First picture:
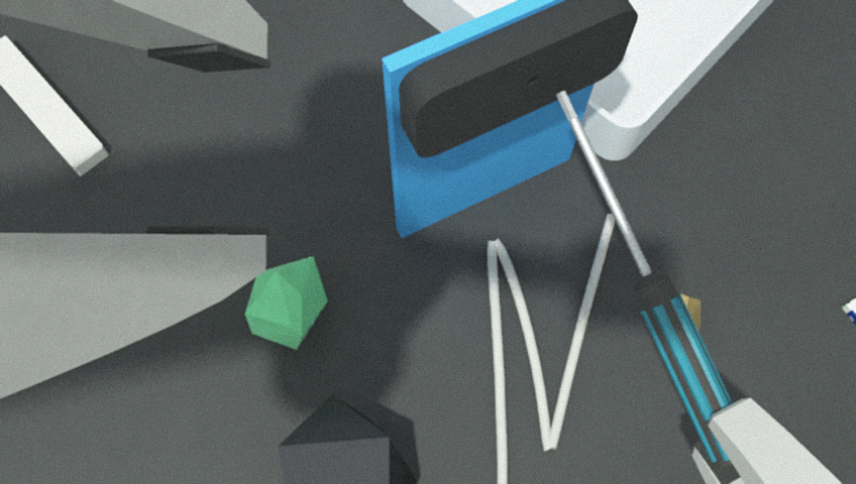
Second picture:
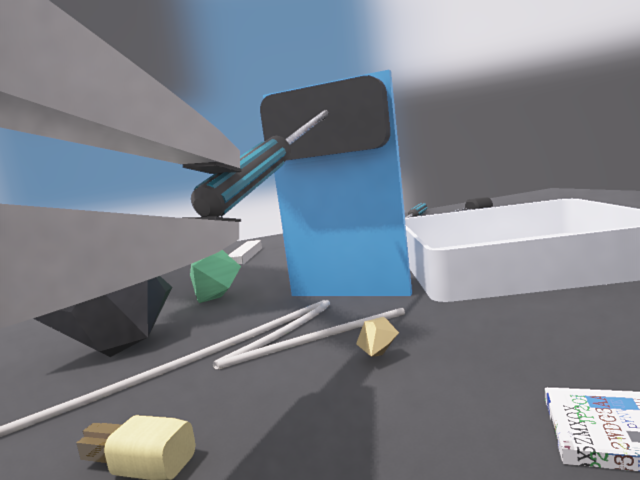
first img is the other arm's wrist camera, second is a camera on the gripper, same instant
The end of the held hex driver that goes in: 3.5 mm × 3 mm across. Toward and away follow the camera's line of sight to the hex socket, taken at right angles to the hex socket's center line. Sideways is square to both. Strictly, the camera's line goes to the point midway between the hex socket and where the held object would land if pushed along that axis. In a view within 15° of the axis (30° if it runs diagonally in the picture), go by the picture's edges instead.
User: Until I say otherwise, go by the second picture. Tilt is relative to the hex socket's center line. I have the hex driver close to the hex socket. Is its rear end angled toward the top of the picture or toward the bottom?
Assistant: Bottom
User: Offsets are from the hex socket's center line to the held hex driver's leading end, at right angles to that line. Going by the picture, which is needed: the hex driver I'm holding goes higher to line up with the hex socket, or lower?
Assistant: lower
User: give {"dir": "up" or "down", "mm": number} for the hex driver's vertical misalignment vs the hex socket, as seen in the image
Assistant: {"dir": "up", "mm": 2.7}
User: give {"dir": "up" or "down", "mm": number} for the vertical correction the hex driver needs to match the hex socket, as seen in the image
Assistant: {"dir": "down", "mm": 2.7}
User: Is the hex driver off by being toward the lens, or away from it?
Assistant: Toward the lens, 5.4 mm.
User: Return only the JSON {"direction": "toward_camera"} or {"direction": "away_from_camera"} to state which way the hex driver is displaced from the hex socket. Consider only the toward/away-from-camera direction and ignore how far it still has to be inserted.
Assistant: {"direction": "toward_camera"}
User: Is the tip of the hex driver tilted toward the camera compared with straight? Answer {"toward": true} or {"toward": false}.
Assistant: {"toward": false}
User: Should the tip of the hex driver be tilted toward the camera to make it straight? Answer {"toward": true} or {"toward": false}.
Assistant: {"toward": true}
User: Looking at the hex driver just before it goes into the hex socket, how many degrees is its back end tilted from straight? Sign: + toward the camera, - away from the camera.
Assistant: +4°
